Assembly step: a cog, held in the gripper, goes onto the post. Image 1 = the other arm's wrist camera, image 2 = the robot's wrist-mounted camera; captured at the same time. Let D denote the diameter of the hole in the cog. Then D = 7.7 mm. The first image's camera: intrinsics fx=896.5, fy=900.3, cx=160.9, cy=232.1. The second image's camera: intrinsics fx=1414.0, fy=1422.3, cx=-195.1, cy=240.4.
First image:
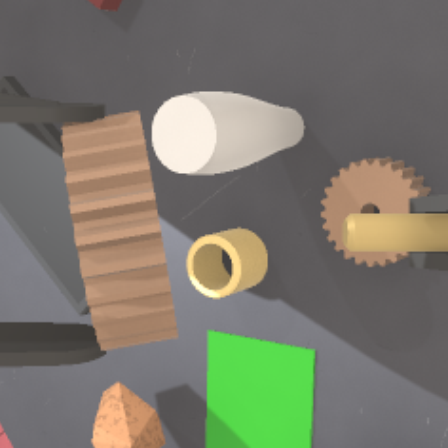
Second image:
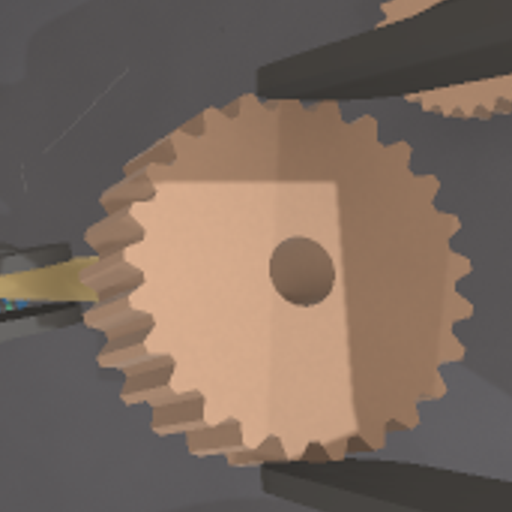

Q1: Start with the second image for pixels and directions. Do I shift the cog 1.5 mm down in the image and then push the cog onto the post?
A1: Not yet. That move goes the wrong way. Swing the cog's back end 10° down in the image, pivoting on its leading end. Move the cog 1.5 mm up in the image. Then guide it straight on.
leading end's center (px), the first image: (158, 224)
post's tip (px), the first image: (345, 232)
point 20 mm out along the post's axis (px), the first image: (233, 232)
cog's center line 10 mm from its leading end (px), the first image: (102, 234)
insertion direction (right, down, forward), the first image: [1.00, 0.00, 0.01]
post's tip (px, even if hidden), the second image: (126, 279)
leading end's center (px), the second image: (244, 291)
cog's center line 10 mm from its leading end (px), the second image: (286, 276)
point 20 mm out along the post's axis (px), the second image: (193, 278)
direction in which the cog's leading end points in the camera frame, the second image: [-0.17, 0.20, 0.97]
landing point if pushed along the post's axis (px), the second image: (124, 290)
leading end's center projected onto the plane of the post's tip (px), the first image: (345, 224)
